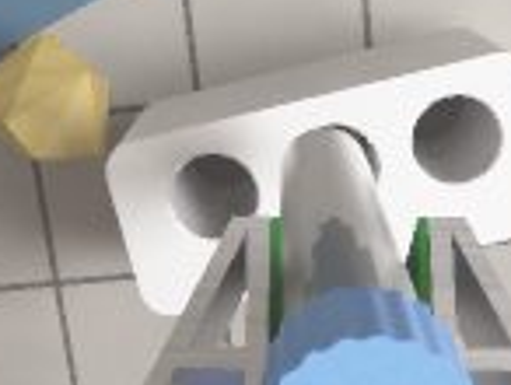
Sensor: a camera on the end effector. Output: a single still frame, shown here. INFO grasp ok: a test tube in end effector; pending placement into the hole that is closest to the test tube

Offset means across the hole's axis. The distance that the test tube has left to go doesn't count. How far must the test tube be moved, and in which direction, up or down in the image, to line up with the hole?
4.5 mm down

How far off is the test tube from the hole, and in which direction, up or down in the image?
4.5 mm up

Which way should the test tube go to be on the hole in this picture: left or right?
right

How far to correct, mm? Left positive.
-2.7 mm
